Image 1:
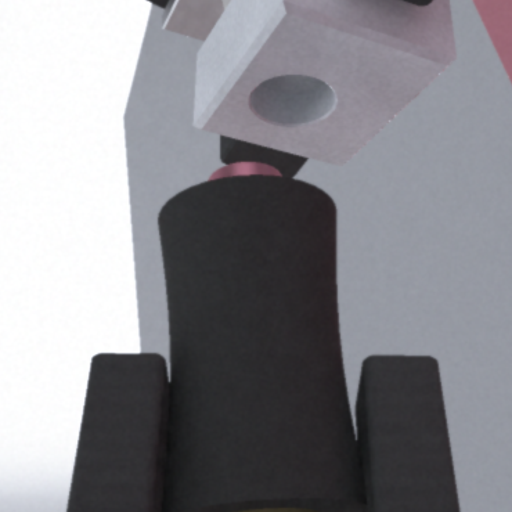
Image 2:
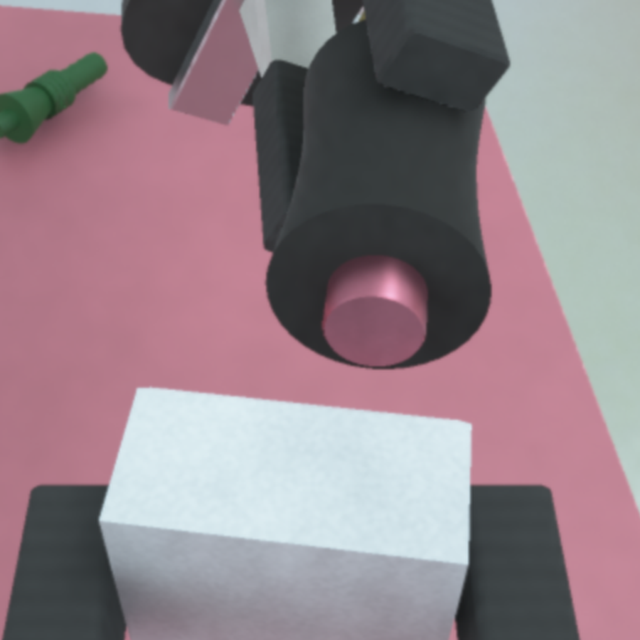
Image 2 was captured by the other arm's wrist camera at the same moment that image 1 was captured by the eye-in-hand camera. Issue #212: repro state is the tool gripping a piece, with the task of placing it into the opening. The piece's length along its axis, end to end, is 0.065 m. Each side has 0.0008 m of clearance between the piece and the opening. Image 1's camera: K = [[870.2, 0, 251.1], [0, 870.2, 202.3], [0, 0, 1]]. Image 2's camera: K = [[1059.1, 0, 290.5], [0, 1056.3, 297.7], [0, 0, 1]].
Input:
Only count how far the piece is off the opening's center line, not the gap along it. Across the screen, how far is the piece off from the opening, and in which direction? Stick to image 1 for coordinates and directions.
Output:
7.1 mm to the left

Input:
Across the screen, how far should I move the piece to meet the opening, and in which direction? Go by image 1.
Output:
7.1 mm to the right

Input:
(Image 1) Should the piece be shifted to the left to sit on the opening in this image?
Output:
No

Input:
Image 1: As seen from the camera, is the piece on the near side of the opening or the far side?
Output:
far

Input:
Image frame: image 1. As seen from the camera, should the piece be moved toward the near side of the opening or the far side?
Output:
near

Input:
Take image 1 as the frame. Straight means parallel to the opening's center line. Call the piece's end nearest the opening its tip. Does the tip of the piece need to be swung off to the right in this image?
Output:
Yes.

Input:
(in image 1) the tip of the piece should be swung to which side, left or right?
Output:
right
